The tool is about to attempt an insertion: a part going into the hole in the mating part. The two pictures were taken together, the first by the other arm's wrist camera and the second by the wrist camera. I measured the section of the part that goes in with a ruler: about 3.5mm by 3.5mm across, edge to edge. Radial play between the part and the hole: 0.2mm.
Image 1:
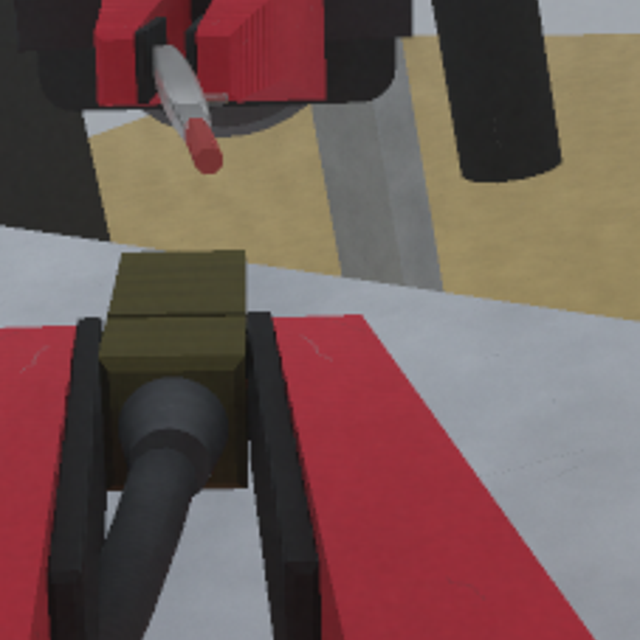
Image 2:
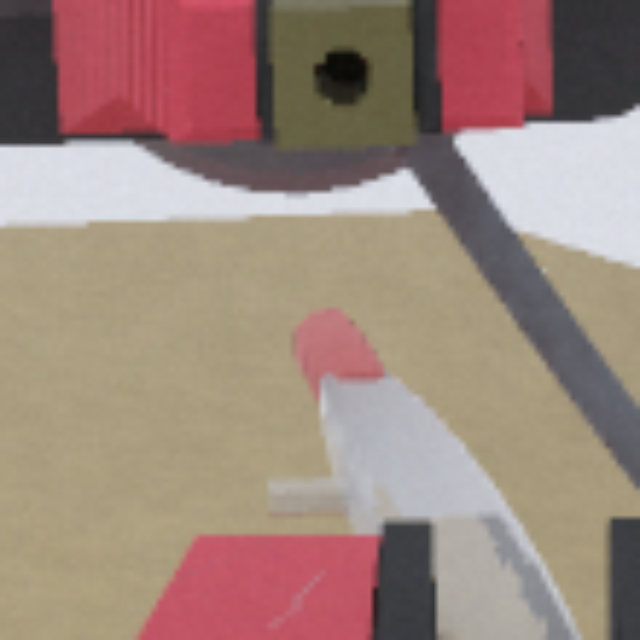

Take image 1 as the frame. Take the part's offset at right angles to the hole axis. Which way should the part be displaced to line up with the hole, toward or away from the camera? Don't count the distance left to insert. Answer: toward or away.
toward
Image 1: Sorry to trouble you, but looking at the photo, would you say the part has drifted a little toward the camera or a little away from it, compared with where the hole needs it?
away
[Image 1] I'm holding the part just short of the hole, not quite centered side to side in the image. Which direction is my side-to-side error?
Rightward.
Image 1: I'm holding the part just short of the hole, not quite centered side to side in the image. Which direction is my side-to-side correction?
Leftward.
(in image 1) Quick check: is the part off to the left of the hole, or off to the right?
It's off to the right.
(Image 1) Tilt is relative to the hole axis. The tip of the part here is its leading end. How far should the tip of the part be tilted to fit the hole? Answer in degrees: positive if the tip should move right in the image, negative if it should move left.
-7.1°
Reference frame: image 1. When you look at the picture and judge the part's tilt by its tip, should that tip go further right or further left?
The tip should go further left.
